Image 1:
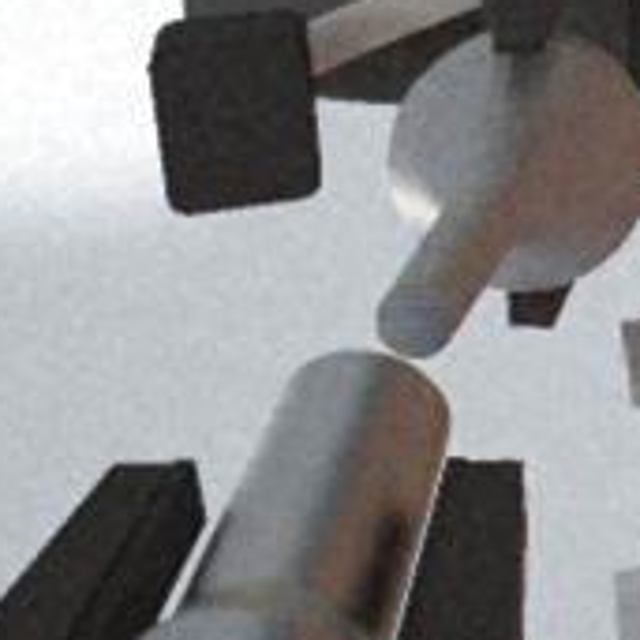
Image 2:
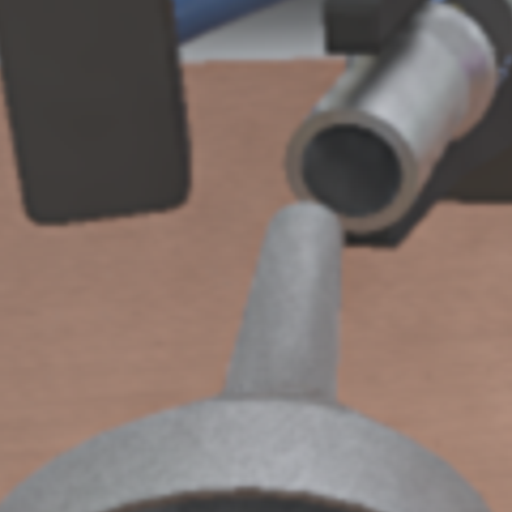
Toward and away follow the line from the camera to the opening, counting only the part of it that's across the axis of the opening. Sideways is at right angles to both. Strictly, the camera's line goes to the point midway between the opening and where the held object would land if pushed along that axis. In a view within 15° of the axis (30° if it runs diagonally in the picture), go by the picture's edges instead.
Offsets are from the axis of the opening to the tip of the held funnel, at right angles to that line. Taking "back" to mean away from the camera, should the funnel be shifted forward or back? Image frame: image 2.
forward
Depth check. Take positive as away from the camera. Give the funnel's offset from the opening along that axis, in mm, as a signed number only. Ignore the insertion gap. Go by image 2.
+2.8
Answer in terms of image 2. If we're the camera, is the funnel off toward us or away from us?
away from us
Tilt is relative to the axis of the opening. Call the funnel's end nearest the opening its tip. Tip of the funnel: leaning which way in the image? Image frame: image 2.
Left
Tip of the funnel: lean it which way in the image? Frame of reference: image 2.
Right
